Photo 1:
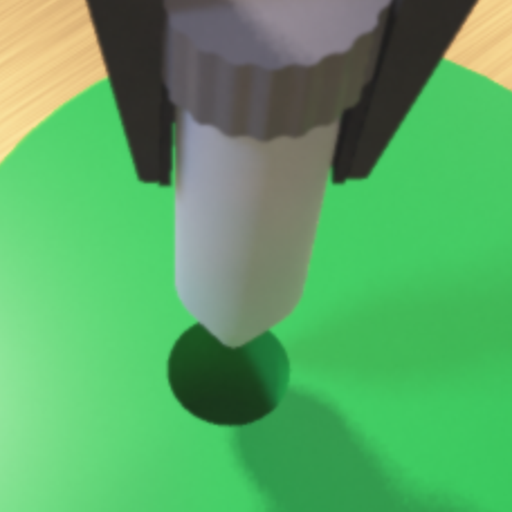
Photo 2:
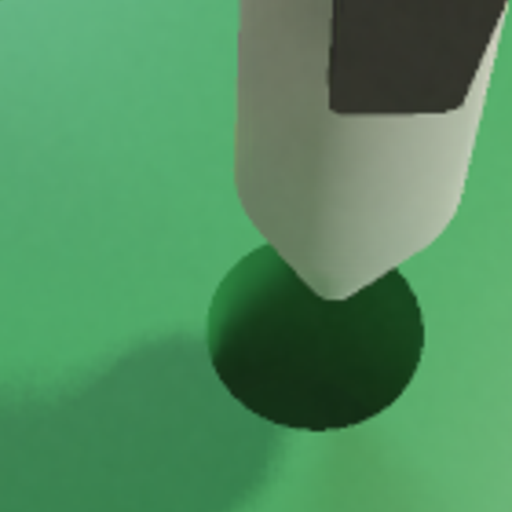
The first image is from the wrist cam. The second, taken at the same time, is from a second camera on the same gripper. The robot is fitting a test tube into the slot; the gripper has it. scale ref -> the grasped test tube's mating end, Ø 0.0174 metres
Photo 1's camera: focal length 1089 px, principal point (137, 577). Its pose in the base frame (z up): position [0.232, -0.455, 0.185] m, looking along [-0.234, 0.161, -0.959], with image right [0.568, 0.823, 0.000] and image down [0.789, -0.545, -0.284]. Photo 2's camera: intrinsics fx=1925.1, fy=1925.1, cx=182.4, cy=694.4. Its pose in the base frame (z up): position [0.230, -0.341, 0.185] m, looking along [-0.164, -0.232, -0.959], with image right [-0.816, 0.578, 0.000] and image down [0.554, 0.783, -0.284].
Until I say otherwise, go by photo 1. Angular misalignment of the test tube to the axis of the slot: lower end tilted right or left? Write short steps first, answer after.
Lower end at (233, 334)
50 mm back along its center line: (259, 93)
If it were straight, that would be at (274, 93)
The difference has a component of 14.9 px left
At about 9.71 px/mm, that's 14.9 / 9.71 = 1.5 mm
Its rear end leans asin(1.5 / 50) = 2° that way, so its lower end points right
Final answer: right
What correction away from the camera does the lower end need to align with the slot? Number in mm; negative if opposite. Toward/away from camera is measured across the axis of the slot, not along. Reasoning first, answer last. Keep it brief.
Photo 1: lower end at (233, 334), slot at (228, 370)
Photo 2: lower end at (333, 277), slot at (315, 330)
Let g be the gap along the axis, d the offset away from photo 1's camera, and s the offset to the right in photo 1
s ≈ -0.1 mm
In photo 1 it looks 5.3 mm out along the axis: 0.46 g + 0.89 d = 5.3
In photo 2 it looks 0.9 mm across the axis (right is positive): 1.0 d - 0.02 s = 0.9
Solving: g = 9.8 mm, d = 0.9 mm
Final answer: -0.9
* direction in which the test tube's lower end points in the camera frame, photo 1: [0.03, 0.28, 0.96]
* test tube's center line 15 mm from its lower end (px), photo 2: (348, 173)
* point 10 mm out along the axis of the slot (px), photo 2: (323, 274)
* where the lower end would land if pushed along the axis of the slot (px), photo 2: (325, 330)
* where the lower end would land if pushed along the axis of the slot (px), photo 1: (228, 364)
